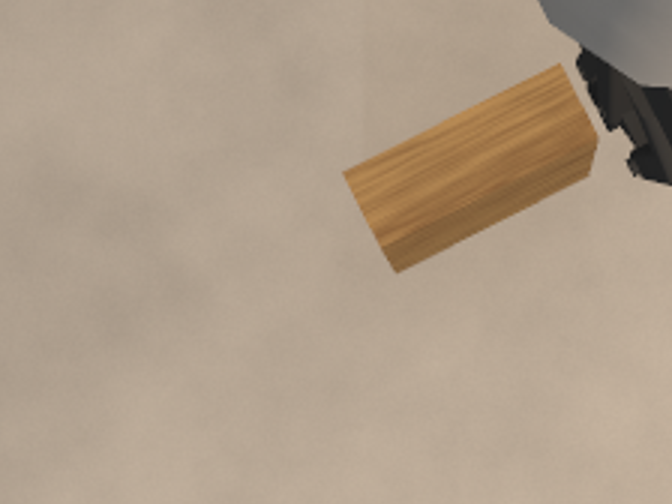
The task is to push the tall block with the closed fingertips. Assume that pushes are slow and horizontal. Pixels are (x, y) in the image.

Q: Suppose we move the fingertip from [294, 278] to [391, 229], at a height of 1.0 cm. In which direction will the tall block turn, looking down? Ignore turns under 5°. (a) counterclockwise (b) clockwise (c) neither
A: c
